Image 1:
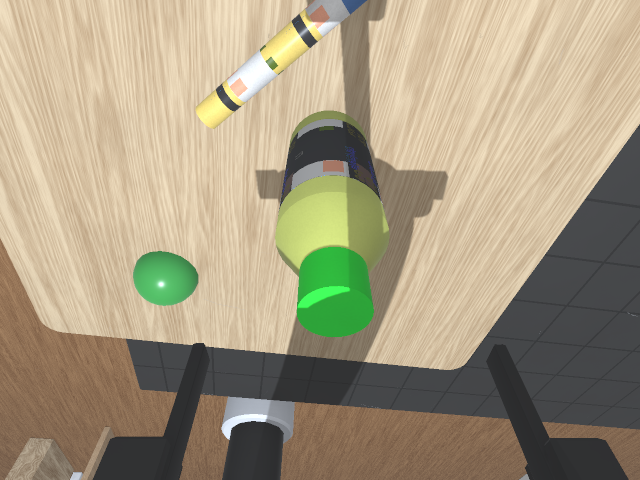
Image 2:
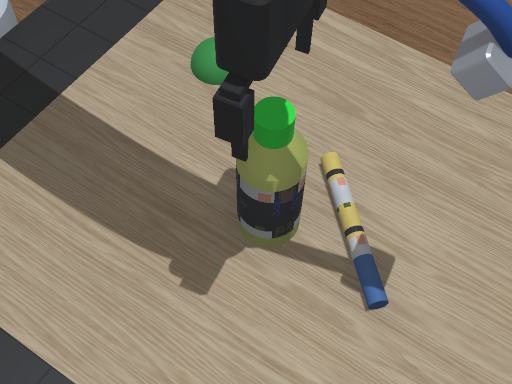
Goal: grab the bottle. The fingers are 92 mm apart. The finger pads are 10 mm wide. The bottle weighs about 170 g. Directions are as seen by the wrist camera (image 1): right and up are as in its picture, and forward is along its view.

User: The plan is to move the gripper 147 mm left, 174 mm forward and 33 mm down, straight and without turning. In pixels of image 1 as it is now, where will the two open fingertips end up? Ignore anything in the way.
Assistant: (92, 325) and (206, 325)

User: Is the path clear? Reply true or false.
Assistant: true

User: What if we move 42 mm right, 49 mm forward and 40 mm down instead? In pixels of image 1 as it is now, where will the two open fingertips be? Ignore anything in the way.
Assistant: (331, 403) and (529, 404)
